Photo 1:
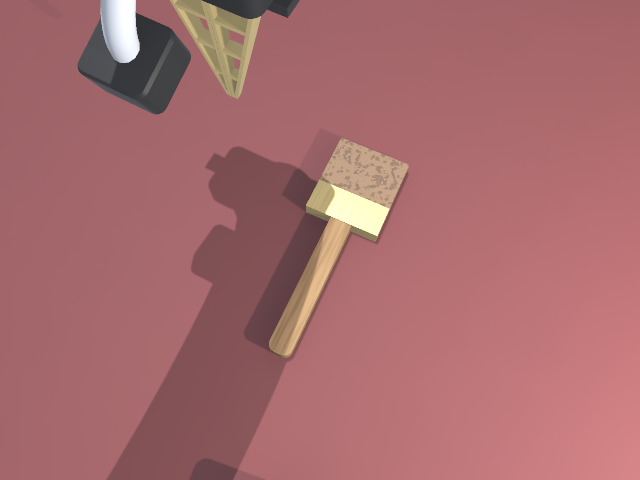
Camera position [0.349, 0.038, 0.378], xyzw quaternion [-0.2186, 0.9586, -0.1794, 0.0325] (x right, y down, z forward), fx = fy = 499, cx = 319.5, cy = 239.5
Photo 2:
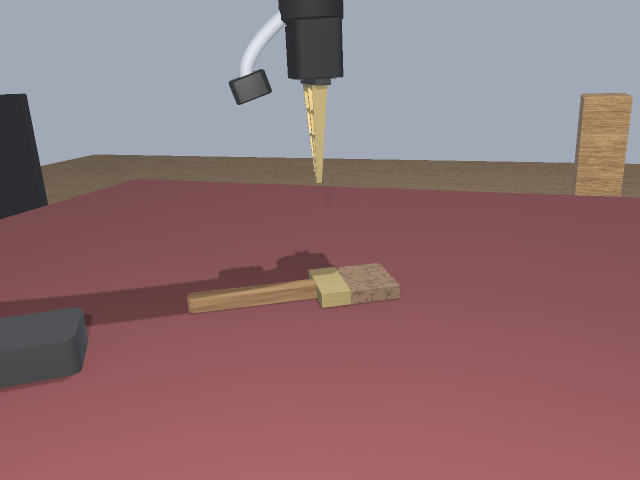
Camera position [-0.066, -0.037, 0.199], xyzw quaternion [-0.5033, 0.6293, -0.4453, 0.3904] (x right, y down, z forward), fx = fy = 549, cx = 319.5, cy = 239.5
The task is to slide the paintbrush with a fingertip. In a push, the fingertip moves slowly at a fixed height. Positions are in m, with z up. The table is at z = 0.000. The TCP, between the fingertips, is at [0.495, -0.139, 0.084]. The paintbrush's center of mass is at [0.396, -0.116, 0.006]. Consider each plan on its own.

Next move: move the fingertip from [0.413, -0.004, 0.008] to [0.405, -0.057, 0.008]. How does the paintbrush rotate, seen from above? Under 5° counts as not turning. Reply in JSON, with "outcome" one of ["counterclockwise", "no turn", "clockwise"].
{"outcome": "no turn"}

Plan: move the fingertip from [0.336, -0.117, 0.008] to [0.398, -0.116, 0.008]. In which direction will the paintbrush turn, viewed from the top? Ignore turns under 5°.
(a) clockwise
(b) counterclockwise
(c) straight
c

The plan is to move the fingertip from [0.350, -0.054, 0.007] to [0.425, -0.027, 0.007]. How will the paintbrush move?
It slides, and turns clockwise by about 20° (seen from above).

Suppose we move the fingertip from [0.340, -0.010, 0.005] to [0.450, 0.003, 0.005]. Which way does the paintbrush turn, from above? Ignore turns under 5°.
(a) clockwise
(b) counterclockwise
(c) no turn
a

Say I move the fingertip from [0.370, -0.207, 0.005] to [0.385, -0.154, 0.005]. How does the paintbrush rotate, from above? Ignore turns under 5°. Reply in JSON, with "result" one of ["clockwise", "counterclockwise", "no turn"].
{"result": "no turn"}

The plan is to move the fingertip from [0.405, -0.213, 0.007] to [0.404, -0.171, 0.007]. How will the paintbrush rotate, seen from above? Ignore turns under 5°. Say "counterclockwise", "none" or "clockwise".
none
